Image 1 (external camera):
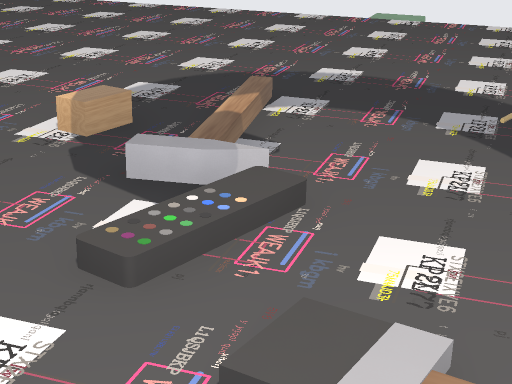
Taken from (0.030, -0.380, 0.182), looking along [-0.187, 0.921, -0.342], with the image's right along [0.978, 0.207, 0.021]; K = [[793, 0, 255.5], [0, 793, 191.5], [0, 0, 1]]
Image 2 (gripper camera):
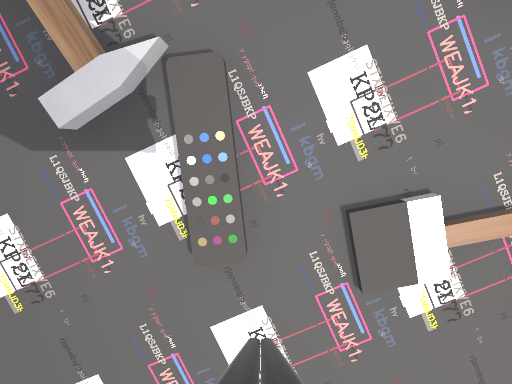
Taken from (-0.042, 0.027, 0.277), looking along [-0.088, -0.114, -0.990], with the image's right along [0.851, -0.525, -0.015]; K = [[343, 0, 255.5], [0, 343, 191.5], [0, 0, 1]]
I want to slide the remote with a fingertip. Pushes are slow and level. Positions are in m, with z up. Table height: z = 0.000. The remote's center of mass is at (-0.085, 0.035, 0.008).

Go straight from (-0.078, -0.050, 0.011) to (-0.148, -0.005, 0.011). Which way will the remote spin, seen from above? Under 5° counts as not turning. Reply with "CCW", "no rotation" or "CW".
CW
